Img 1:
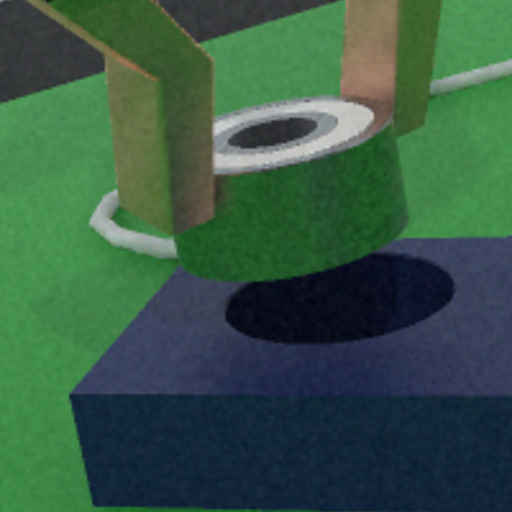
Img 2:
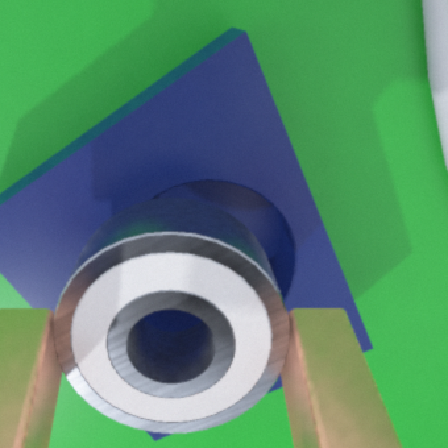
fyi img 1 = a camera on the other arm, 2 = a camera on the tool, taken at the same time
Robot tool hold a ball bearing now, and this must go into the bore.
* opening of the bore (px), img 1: (339, 295)
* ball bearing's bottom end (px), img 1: (293, 235)
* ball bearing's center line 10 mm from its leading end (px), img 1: (282, 180)
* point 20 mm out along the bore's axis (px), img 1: (325, 189)
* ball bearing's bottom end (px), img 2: (172, 299)
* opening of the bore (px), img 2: (205, 274)
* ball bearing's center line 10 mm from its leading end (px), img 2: (171, 323)
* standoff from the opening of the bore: 14 mm
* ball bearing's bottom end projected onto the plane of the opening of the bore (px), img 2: (172, 269)
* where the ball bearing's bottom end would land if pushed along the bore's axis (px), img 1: (303, 308)

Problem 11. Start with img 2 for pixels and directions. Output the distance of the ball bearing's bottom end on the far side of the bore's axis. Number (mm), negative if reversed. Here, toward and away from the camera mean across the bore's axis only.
-2

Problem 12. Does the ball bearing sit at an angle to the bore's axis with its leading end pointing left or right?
right

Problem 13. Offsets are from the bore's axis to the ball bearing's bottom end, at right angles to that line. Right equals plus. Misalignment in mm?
-8 mm

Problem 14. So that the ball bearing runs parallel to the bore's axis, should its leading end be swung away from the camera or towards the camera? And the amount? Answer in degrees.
2.9 deg towards

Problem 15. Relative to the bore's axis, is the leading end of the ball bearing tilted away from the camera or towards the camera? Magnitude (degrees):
2.9 deg away

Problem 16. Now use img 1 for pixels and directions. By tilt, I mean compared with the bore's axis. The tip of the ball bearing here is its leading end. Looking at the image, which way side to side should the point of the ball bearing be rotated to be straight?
Left

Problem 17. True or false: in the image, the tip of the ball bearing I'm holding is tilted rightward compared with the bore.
True
